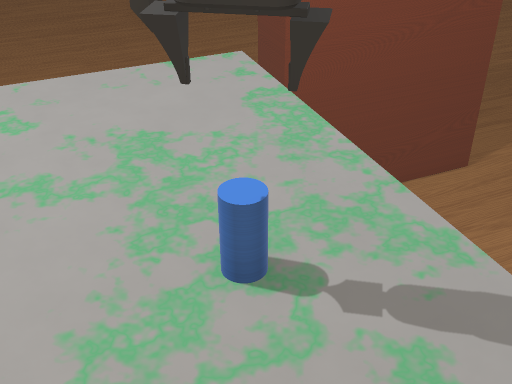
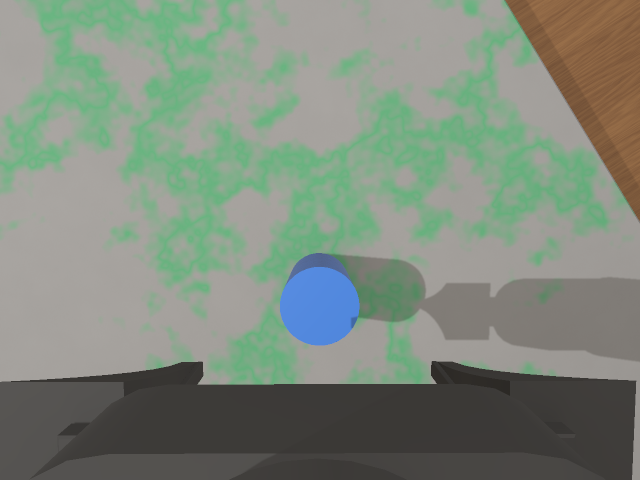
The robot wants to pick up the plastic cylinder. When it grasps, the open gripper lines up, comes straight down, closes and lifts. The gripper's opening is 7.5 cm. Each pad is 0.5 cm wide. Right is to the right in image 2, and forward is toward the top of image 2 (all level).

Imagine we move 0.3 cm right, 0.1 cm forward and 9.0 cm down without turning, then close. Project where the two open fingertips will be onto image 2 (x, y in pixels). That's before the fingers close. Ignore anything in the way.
(252, 307) and (394, 307)

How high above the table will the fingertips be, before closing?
8.6 cm

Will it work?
No
